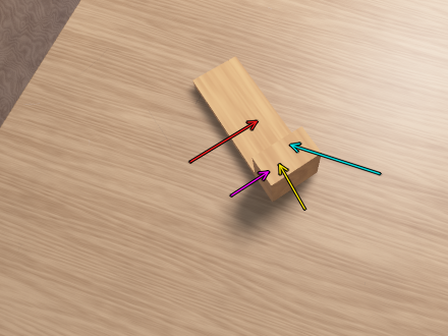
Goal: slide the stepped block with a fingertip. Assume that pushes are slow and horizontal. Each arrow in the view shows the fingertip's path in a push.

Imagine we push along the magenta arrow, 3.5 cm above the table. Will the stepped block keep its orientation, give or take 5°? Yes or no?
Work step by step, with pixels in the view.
The push goes from (231, 195) to (267, 172).
In the view, it goes mostly right.
The center of mass is at (266, 140). Projected to the push's height, it's at (265, 130).
The push's line passes below the center of mass.
Pushing right, below the center of mass, turns it counterclockwise.
Answer: No
